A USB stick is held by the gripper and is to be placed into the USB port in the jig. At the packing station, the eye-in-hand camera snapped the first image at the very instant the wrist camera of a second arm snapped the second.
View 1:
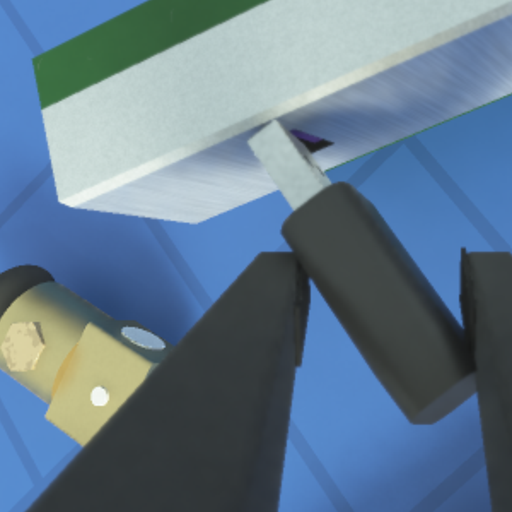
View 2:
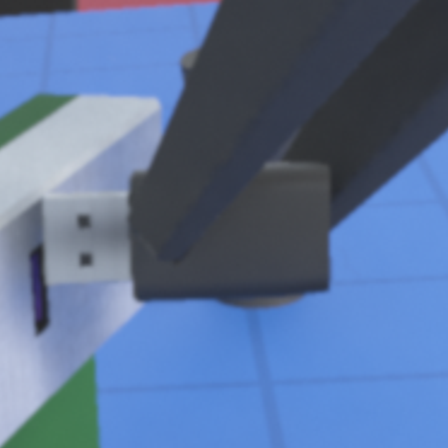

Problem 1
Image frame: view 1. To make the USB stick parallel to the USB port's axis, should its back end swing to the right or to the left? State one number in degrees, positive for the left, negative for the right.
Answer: 18
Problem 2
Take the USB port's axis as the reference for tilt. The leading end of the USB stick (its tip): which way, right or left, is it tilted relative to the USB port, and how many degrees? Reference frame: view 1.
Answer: Left, 18°
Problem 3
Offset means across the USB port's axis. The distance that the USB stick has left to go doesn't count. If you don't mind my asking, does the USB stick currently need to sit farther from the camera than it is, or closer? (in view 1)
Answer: farther
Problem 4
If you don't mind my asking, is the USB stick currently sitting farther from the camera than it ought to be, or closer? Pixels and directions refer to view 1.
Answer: closer
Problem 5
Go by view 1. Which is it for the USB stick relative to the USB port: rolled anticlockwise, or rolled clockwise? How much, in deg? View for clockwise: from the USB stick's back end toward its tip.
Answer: clockwise, 11°
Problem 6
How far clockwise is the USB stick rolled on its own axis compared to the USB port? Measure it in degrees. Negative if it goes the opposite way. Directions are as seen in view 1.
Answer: 11
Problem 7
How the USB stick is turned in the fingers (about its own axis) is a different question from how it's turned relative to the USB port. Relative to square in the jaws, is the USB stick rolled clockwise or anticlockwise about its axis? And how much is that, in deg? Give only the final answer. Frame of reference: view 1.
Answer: anticlockwise, 16°
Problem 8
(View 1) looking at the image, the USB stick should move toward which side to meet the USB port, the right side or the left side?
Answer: the right side
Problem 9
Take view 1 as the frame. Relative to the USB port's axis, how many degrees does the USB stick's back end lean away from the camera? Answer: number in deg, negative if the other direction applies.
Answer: -8
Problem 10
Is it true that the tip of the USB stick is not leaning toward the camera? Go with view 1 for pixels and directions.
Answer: Yes
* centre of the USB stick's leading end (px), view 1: (276, 142)
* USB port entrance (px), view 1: (298, 143)
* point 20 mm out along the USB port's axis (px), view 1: (338, 287)
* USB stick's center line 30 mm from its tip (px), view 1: (411, 336)
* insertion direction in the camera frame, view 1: [-0.29, -0.90, 0.32]
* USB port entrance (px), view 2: (39, 289)
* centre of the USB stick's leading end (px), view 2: (44, 239)
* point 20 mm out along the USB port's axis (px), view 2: (174, 302)
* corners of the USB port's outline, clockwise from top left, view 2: (28, 253), (44, 240), (50, 325), (35, 339)
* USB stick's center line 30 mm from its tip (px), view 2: (265, 230)
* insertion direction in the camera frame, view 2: [-0.89, -0.13, 0.44]
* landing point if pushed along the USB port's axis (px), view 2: (37, 239)
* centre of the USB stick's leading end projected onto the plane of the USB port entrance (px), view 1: (274, 134)
